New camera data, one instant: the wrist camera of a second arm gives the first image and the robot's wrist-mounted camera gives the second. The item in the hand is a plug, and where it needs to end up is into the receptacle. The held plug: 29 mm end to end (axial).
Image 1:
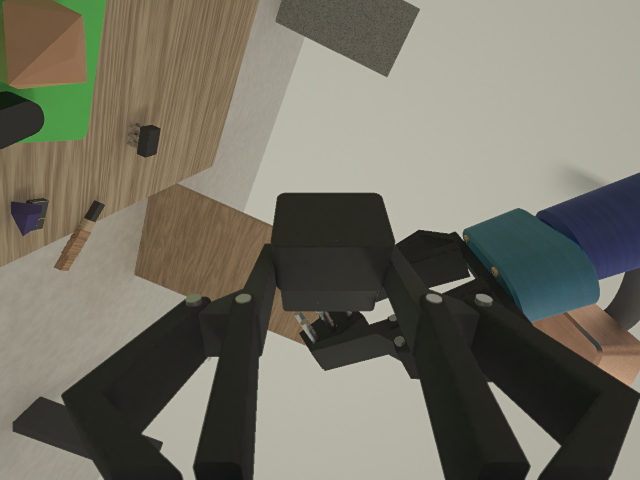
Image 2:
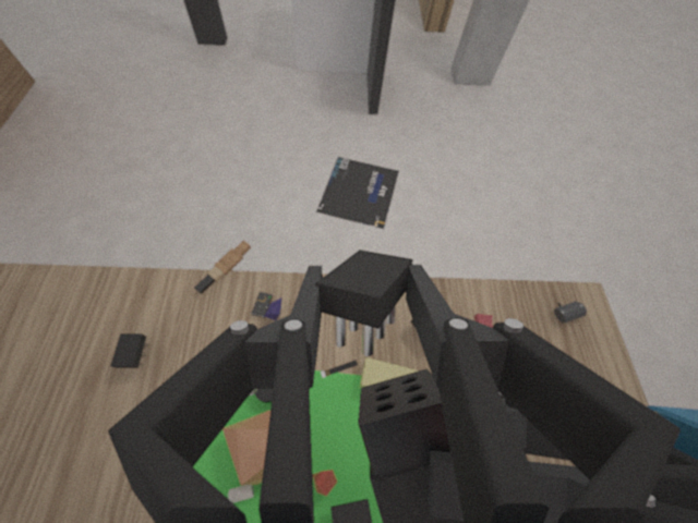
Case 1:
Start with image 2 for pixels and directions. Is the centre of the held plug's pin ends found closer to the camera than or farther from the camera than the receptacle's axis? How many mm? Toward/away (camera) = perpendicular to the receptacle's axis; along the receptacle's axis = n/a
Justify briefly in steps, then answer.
Image 2: leading end at (366,331), receptacle at (397,392)
Image 1: leading end at (317,304), receptacle at (327,284)
Let g be the gap along the axis, d the offset away from image 2's camera, and s the offset to the right in image 2
s ≈ -4.9 mm
In image 2 it looks 26.1 mm out along the axis: 0.96 g + 0.3 d + 0.01 s = 26.1
In image 1 it looks -5.3 mm across the axis (right is positive): -1.0 d + 0.06 s = -5.3
Solving: g = 25.7 mm, d = 5.0 mm
Answer: Farther, 5.0 mm
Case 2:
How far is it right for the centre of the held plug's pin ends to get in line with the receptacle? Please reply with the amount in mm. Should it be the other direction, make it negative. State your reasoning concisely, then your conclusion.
Leading end at (366,331), receptacle at (397,392)
Gap along the axis ≈ 25.8 mm
Pushed straight in, it lands at (385,392)
Its miss has a component of 12.0 px left
Scale that way ≈ 2.45 px/mm
Offset = 12.0 / 2.45 = 4.9 mm
Answer: 4.9
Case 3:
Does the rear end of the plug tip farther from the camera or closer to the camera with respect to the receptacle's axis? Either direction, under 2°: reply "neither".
Closer
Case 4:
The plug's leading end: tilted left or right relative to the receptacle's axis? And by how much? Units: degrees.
Left, 16°
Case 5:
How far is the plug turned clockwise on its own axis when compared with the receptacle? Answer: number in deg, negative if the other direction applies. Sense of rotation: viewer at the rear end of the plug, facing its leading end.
28
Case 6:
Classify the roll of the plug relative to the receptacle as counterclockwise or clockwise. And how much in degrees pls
Clockwise, 28°
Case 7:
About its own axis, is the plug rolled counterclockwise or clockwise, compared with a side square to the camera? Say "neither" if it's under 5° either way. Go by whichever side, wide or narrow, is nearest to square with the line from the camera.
Clockwise
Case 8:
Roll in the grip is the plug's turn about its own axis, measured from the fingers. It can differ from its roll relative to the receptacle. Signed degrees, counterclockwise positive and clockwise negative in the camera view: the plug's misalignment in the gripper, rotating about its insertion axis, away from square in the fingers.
-28°
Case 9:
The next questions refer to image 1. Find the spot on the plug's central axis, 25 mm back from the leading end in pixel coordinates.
(335,334)
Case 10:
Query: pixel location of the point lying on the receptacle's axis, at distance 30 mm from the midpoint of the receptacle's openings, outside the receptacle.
(325,316)
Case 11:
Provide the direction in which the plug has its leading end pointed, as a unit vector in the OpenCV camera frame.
[-0.47, -0.80, -0.37]
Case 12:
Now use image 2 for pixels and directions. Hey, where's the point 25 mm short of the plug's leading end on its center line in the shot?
(367,279)
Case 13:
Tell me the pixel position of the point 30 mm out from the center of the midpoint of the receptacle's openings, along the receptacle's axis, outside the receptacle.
(375,320)
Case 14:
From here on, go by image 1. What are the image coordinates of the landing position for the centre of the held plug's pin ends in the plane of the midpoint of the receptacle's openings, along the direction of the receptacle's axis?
(317,276)
